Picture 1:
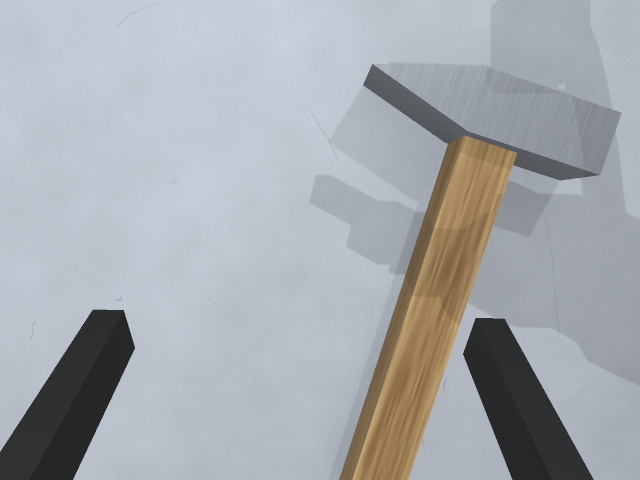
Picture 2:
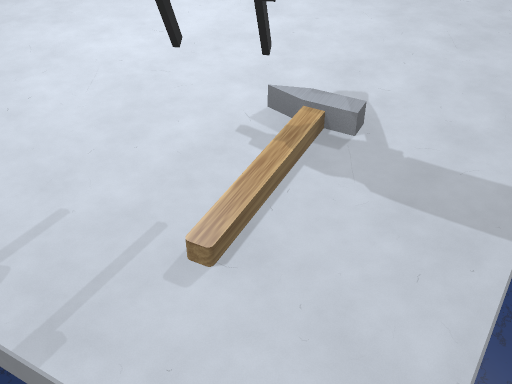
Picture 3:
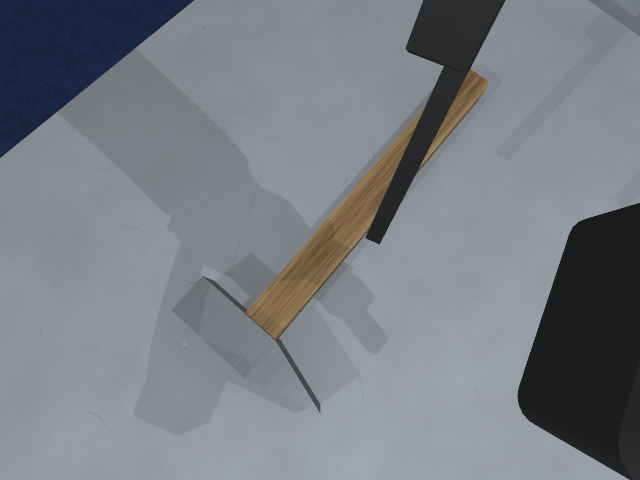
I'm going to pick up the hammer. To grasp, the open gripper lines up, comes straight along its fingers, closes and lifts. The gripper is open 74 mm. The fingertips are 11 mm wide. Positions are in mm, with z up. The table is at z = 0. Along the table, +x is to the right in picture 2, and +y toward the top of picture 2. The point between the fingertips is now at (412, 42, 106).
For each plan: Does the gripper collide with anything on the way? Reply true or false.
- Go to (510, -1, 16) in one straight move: true
